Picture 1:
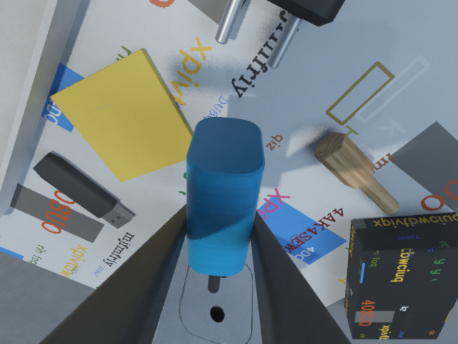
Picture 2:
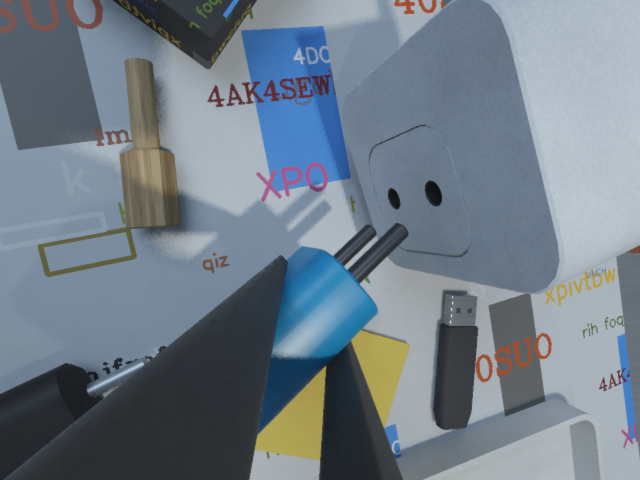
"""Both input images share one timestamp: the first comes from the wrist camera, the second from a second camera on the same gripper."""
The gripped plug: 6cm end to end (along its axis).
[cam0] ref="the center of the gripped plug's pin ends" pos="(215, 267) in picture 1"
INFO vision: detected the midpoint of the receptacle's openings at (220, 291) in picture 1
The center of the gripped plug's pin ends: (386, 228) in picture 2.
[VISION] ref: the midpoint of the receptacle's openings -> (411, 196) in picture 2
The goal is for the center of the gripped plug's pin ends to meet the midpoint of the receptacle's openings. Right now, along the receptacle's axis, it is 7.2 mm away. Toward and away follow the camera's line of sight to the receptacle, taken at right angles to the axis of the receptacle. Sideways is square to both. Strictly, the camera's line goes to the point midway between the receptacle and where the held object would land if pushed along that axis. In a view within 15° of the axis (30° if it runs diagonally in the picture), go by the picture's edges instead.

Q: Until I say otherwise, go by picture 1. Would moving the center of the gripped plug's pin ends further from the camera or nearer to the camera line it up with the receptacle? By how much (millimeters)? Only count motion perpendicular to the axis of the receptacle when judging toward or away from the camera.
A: Nearer, 0.8 mm
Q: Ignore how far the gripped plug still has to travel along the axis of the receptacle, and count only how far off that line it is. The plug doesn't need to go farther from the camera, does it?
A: No, it doesn't.
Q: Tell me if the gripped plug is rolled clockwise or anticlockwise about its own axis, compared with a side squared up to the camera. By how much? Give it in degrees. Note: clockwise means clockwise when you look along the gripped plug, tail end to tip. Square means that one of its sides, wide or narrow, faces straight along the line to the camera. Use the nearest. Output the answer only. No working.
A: 0 deg
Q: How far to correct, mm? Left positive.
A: -7.9 mm
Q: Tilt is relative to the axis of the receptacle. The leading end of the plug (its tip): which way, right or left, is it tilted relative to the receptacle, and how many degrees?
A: Right, 20°
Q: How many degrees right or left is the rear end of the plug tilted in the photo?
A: 20° left.
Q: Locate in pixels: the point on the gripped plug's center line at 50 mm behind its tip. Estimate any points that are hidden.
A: (224, 168)
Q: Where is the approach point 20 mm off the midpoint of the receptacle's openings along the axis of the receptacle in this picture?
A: (243, 267)
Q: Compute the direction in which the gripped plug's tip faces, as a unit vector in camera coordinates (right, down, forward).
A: [-0.09, 0.81, 0.58]
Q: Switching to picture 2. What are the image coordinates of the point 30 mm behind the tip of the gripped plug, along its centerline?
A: (304, 307)
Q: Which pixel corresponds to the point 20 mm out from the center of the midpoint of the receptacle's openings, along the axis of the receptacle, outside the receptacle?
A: (342, 221)
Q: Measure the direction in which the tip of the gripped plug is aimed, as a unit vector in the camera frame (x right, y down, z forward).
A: [0.72, -0.67, 0.18]
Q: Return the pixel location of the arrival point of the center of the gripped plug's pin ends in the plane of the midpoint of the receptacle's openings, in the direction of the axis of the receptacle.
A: (408, 220)
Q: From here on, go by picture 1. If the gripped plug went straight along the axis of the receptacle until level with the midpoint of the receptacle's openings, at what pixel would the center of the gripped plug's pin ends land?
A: (208, 275)
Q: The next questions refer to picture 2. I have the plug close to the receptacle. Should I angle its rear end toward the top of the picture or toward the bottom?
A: Top
